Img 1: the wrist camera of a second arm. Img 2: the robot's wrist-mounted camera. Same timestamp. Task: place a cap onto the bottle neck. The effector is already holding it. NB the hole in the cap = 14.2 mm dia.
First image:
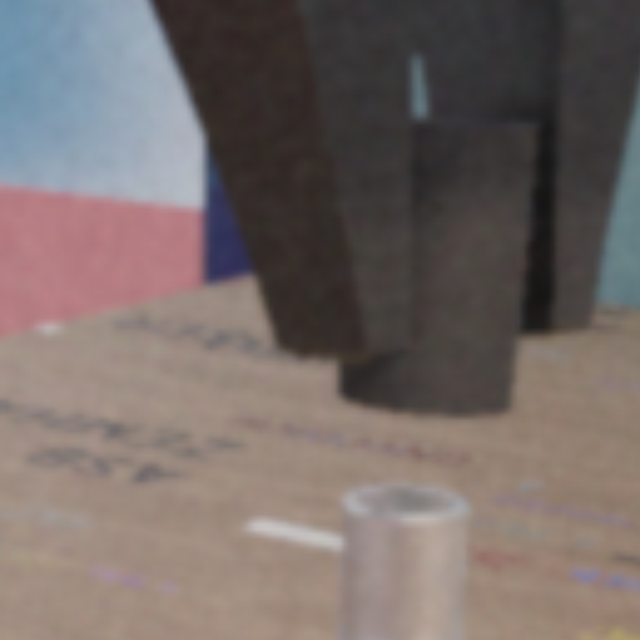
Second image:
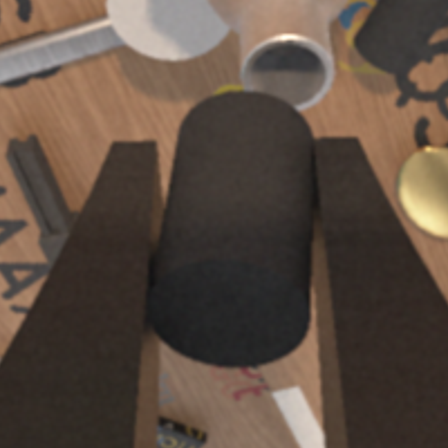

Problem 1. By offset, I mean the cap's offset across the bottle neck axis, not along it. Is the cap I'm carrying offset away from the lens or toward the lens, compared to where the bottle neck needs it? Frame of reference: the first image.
It's offset away from the lens.

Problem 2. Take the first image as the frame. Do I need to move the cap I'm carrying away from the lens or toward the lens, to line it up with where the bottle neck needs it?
I need to move it toward the lens.

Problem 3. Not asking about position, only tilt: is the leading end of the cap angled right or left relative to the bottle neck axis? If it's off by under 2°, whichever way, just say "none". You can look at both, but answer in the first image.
Left

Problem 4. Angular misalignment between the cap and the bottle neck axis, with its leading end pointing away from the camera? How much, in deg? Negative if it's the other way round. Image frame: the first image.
-5

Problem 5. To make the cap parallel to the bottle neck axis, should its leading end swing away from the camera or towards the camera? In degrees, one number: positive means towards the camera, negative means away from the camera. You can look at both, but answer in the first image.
-5

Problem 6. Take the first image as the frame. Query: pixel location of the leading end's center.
(423, 402)

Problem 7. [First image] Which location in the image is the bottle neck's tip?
(405, 501)

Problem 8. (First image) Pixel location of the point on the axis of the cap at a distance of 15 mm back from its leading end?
(435, 261)

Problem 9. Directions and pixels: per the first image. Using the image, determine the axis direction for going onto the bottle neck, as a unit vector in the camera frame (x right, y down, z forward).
[0.00, 0.98, 0.22]

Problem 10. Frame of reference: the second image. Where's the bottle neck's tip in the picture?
(287, 76)

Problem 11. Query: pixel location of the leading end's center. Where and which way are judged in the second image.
(246, 143)

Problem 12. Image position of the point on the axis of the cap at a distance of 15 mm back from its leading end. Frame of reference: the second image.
(237, 223)

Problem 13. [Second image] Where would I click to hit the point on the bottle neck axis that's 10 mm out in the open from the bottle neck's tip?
(291, 120)

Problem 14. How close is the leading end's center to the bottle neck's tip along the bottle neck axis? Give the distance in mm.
8.8 mm

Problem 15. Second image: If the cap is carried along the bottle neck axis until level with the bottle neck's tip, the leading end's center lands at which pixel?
(244, 104)

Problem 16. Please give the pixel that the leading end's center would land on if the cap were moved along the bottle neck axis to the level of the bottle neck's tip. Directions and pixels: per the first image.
(420, 483)

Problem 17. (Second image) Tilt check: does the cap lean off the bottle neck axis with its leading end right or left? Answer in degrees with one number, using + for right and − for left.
5

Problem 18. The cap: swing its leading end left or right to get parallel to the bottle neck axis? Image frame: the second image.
Left
